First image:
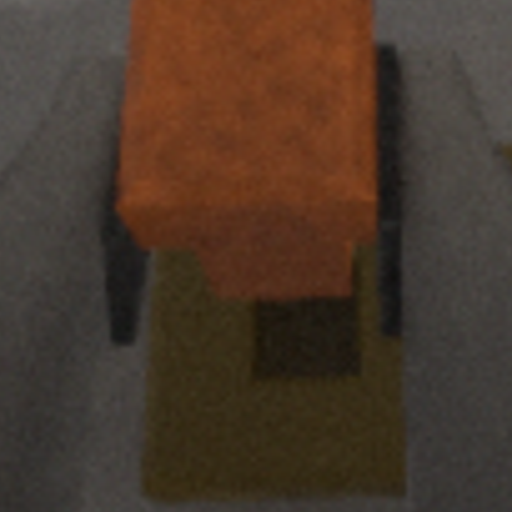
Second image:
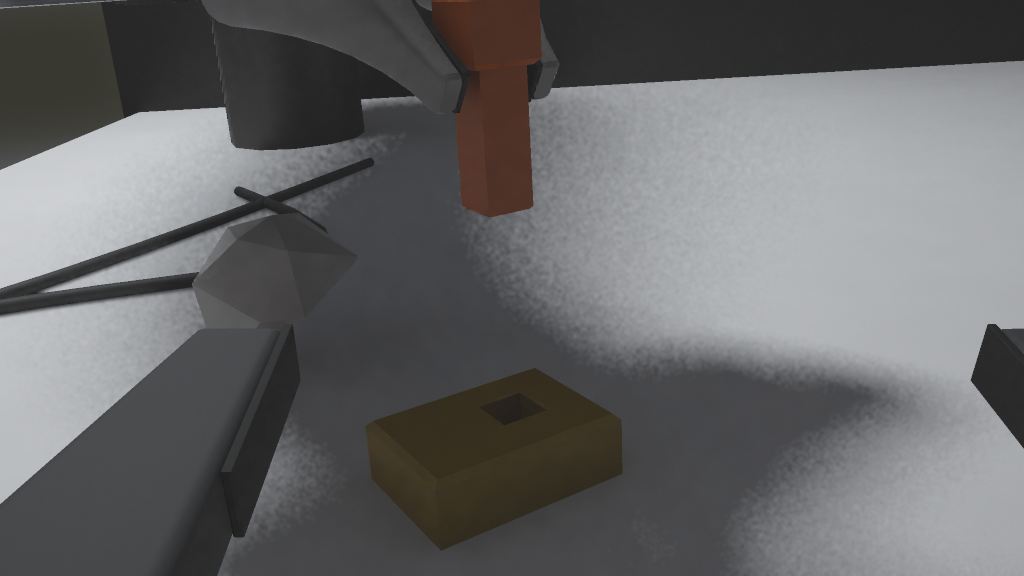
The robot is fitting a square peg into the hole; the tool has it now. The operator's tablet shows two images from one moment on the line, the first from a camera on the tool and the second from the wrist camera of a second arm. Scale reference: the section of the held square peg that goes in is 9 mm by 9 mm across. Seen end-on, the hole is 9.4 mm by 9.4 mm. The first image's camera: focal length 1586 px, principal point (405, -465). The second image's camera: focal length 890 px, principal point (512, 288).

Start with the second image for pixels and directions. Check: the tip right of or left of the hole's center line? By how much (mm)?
left, 1 mm
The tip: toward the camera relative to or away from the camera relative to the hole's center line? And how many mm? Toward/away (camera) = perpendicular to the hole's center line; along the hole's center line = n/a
0 mm
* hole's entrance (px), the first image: (306, 318)
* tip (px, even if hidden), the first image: (286, 227)
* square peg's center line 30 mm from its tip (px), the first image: (256, 100)
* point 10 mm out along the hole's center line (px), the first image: (301, 297)
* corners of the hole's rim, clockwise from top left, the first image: (255, 263), (359, 260), (360, 376), (252, 379)
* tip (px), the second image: (497, 208)
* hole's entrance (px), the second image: (512, 406)
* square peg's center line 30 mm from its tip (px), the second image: (486, 29)
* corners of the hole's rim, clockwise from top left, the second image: (478, 404), (519, 390), (547, 408), (505, 423)
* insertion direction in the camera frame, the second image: [0.05, 0.94, 0.34]
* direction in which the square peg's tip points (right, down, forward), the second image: [0.05, 0.94, 0.34]
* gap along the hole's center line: 38 mm
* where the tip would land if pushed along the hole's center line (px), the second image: (509, 405)
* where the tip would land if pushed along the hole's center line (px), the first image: (309, 326)
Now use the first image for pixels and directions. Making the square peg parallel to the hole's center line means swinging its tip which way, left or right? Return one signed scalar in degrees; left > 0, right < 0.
0
